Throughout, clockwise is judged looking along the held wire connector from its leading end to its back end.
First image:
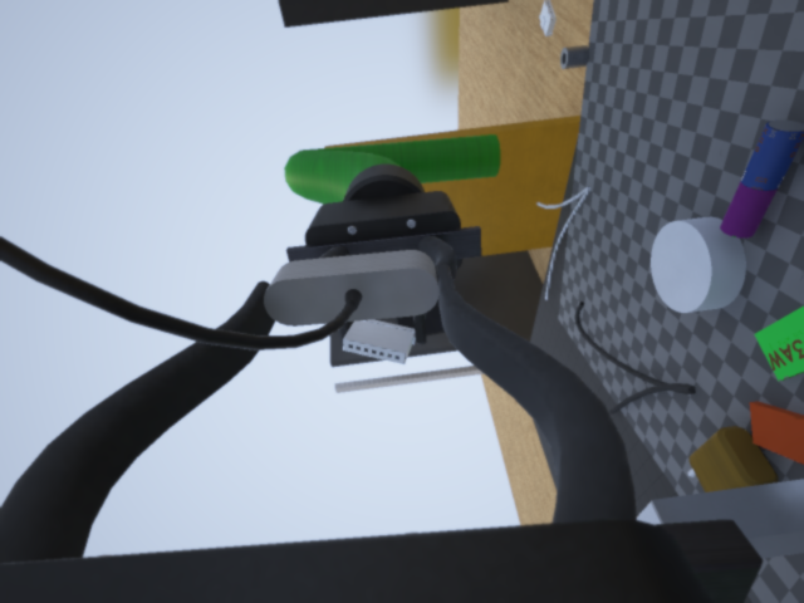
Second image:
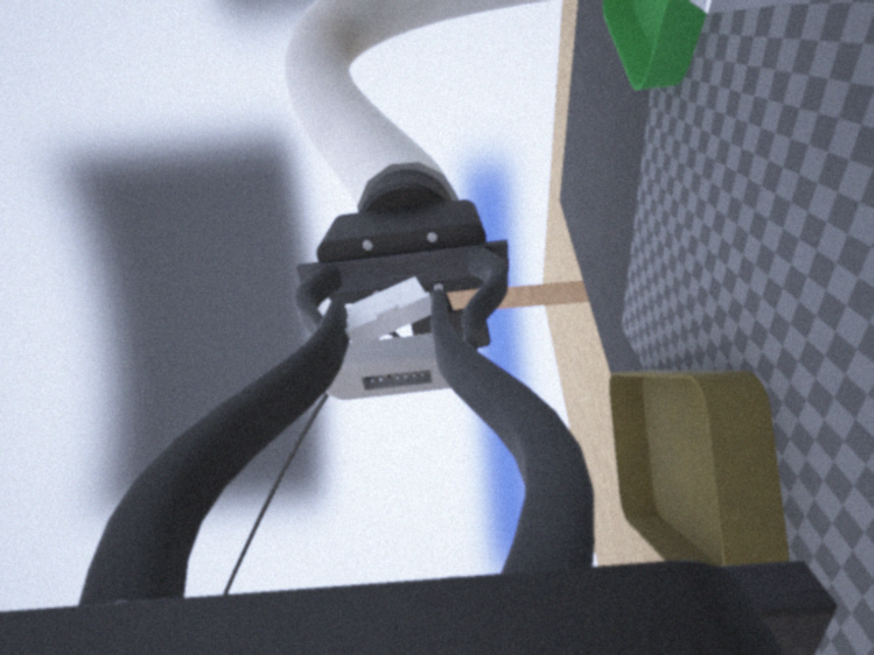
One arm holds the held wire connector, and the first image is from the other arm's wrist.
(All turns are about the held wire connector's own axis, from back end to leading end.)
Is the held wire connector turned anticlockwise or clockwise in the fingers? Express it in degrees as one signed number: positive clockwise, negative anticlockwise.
13
